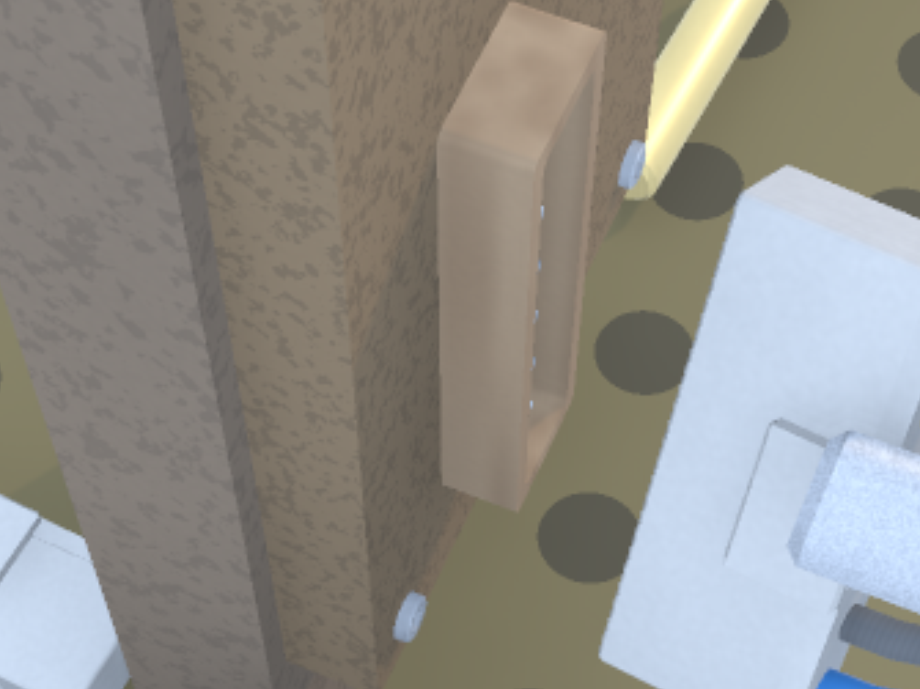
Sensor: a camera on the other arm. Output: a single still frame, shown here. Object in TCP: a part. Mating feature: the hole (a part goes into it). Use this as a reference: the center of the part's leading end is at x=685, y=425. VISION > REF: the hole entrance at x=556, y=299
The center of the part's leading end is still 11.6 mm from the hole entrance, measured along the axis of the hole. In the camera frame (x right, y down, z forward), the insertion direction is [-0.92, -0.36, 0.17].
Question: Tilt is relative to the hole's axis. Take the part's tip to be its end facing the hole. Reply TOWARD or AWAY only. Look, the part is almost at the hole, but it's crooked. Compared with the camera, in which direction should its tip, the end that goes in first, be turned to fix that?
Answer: TOWARD

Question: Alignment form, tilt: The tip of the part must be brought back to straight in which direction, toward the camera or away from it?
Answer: The tip must be brought back 9° toward the camera.

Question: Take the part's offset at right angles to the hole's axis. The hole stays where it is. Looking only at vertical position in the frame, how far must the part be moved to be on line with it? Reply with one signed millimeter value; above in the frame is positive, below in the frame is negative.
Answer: +5.4 mm

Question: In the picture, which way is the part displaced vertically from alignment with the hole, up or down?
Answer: Down

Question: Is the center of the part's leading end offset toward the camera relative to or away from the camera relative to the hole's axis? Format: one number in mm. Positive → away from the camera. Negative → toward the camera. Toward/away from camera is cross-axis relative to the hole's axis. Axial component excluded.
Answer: 3.1

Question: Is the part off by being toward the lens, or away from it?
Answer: Away from the lens, 3.1 mm.

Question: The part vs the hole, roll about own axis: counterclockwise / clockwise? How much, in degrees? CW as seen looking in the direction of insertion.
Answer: Clockwise, 31 degrees

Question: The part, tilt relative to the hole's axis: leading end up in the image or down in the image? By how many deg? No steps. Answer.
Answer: Up, 5 degrees

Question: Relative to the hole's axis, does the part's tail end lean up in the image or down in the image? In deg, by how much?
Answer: Down, 5 degrees
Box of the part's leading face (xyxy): [594, 160, 787, 661]
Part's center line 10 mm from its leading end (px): x=806, y=481
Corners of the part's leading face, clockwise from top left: x=738, y=191, x=787, y=160, x=642, y=617, x=594, y=661
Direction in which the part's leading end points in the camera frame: [-0.84, -0.46, 0.30]
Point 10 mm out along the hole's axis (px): x=685, y=344
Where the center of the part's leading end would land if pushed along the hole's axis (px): x=539, y=373
